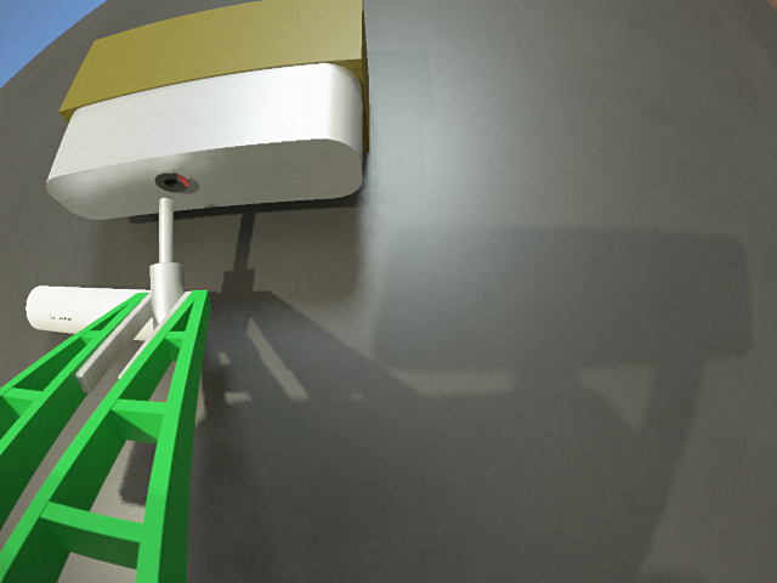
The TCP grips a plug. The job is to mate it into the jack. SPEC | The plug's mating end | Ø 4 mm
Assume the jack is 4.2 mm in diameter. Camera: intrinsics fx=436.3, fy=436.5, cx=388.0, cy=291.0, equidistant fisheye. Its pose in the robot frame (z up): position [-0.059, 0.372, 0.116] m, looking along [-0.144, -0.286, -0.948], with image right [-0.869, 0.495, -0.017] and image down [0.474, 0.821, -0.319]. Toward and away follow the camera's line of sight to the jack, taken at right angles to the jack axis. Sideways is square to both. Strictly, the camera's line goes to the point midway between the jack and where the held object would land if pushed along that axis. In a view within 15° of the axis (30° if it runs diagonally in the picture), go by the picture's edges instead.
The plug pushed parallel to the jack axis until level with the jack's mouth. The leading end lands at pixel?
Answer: (169, 186)
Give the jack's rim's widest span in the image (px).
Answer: 15 px
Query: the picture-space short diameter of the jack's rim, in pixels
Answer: 8 px
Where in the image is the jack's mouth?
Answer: (171, 182)
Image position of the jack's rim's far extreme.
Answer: (170, 186)
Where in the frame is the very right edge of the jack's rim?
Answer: (179, 184)
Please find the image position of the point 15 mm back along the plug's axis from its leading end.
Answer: (166, 254)
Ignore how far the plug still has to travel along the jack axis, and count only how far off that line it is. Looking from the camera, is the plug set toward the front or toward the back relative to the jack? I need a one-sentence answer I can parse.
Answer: It is set toward the back.
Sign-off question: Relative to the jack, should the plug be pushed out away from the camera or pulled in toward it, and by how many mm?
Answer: In toward the camera, 2.3 mm
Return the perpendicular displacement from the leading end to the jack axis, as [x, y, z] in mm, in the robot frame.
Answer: [-1.4, 0.8, 1.7]
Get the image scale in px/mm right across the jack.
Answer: 3.7
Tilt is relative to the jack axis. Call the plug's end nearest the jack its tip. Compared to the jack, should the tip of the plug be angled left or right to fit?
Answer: Right.
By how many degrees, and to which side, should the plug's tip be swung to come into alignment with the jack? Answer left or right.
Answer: 11 degrees, right
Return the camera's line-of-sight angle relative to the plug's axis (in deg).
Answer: 72 deg
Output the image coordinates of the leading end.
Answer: (166, 198)
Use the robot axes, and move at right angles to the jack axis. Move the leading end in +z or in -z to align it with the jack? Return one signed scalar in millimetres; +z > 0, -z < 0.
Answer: 1.7
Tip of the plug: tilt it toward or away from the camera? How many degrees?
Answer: Away, 10°
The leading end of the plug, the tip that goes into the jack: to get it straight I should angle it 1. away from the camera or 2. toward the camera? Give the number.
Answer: 1
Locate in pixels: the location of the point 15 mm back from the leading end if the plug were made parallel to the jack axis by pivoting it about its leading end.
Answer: (156, 250)
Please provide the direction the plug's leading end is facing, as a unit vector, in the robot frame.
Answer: [-0.40, -0.88, 0.25]
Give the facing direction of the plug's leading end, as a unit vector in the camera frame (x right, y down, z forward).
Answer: [-0.10, -0.99, 0.07]
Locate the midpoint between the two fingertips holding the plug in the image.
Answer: (172, 299)
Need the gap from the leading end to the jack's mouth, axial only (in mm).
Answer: 3.5 mm
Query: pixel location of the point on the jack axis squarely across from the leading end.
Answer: (169, 194)
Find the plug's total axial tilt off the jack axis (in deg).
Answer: 15 deg
